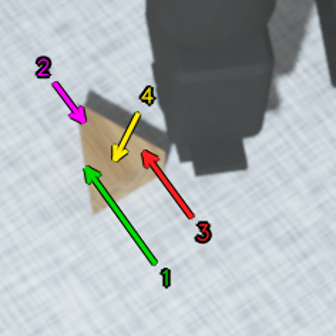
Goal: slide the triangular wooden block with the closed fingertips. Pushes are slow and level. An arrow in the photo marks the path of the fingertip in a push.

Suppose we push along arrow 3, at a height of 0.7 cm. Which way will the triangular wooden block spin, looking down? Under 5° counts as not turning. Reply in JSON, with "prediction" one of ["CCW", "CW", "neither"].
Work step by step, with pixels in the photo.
The push goes from [191, 216] to [144, 153].
In the photo, it goes mostly up.
The center of mass is at [111, 160].
The push's line passes right of the center of mass.
Pushing up, right of the center of mass, turns it counterclockwise.
Answer: {"prediction": "CCW"}
